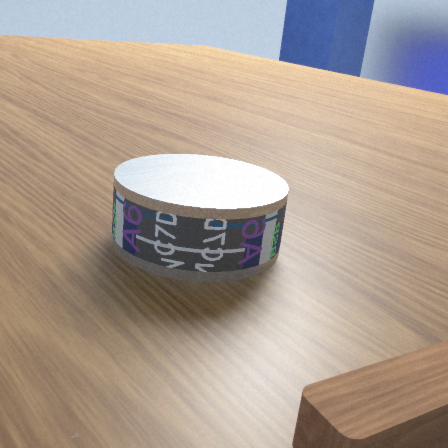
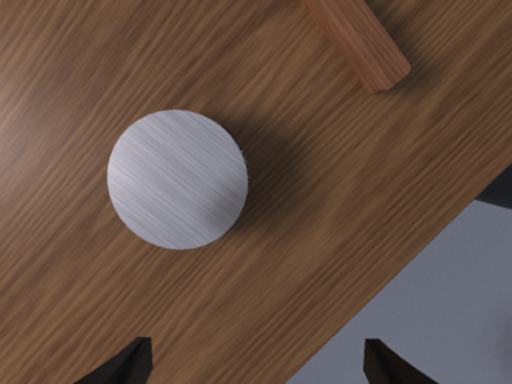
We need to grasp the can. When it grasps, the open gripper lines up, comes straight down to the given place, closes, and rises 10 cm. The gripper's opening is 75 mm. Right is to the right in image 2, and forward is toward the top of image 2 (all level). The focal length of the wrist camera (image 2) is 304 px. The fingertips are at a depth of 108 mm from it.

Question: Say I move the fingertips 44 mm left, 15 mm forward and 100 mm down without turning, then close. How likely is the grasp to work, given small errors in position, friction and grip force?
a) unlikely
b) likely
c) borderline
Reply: a

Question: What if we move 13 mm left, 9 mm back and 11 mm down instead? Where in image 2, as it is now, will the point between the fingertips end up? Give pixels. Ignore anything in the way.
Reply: (224, 353)

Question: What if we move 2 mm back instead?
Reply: (257, 357)

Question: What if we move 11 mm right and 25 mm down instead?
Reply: (282, 313)

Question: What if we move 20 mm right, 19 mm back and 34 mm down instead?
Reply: (300, 339)

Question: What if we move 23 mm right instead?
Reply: (323, 353)

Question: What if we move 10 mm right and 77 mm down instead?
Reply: (274, 266)

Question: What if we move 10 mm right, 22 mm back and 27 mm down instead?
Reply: (279, 355)

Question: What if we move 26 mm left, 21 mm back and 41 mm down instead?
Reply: (206, 335)
